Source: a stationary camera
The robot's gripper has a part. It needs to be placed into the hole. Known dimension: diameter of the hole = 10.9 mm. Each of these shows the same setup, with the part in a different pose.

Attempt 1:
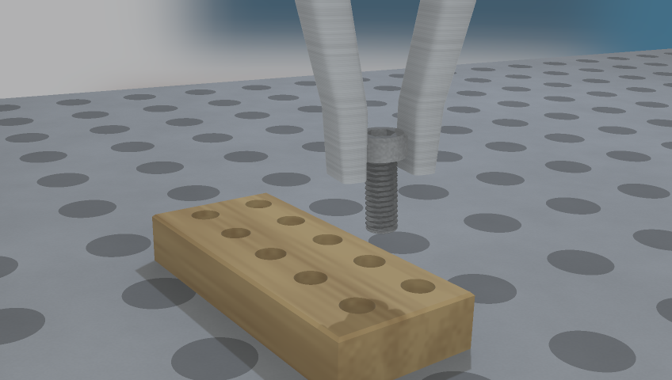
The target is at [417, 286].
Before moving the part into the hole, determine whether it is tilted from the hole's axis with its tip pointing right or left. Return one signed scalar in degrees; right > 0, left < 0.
3
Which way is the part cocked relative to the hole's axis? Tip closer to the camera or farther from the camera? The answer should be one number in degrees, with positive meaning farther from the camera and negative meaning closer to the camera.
2

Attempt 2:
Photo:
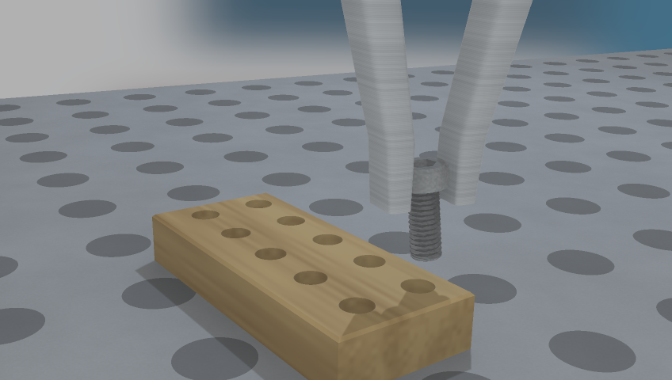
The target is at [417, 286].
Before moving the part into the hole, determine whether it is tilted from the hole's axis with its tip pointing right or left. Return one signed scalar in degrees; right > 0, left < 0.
5
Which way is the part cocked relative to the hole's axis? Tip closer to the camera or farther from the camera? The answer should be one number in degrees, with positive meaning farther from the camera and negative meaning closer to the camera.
2

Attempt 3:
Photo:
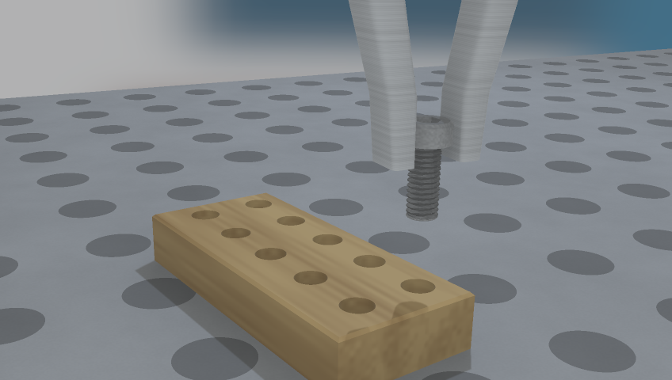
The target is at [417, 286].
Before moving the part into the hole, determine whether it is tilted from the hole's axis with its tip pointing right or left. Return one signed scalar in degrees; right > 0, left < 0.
0
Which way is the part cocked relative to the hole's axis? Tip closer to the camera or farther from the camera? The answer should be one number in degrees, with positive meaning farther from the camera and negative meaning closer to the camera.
0

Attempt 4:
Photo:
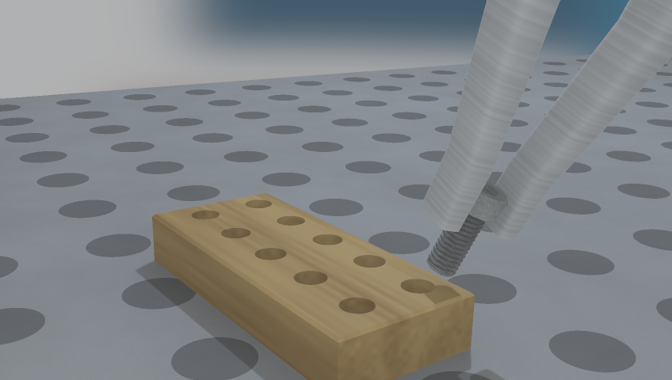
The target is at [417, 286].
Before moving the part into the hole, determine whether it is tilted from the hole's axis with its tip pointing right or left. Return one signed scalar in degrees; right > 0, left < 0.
-23
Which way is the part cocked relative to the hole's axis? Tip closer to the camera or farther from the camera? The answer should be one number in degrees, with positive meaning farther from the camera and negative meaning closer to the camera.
5

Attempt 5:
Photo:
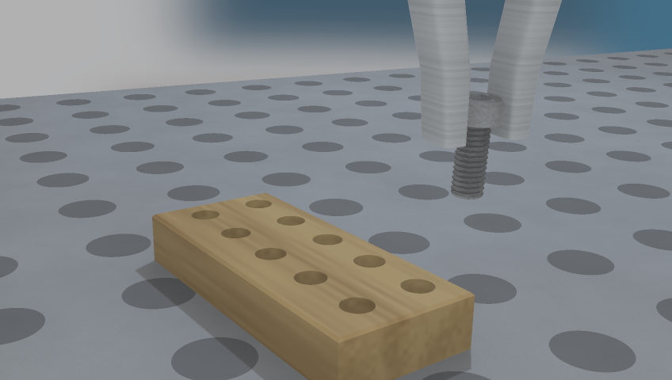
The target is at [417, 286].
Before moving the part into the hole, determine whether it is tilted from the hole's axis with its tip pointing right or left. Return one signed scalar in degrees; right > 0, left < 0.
-2
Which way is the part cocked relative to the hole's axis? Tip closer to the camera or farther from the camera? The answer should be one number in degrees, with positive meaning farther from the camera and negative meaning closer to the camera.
3

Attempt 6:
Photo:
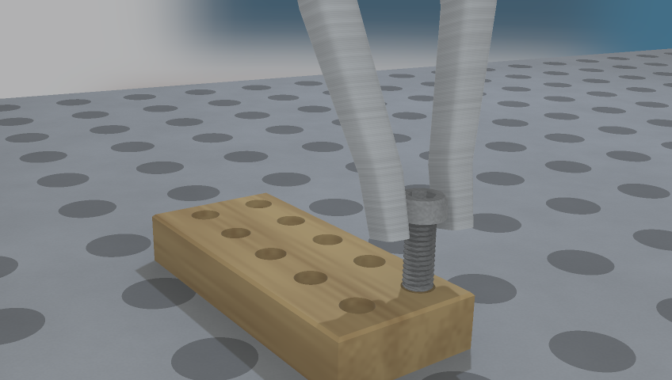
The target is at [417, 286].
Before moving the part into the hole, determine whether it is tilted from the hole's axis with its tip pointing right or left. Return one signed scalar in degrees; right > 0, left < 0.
0
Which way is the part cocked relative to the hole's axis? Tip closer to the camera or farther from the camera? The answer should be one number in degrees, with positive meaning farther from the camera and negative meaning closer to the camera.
0

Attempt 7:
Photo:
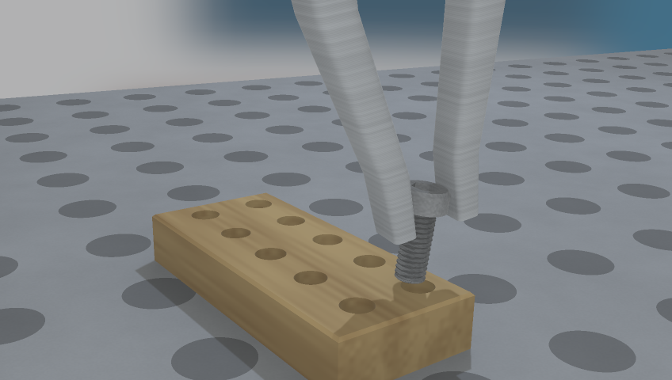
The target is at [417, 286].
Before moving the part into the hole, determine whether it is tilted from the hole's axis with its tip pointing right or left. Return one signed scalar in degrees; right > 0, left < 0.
-7
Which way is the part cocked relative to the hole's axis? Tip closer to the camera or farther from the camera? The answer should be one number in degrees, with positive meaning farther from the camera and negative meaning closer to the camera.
-2

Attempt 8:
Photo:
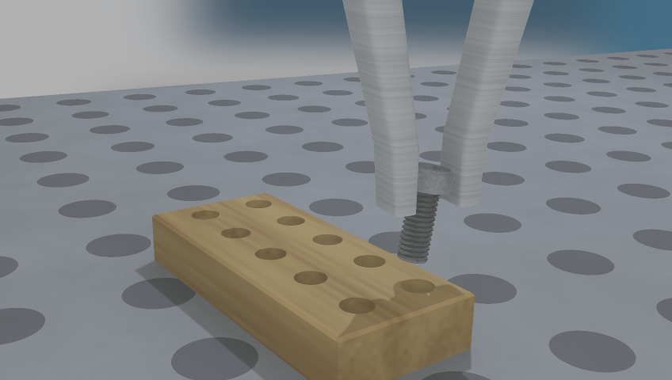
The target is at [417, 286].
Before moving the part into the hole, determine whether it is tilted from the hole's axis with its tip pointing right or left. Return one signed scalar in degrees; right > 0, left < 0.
-7
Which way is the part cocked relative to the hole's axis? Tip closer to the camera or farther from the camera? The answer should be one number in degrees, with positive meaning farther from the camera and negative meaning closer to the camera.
-6
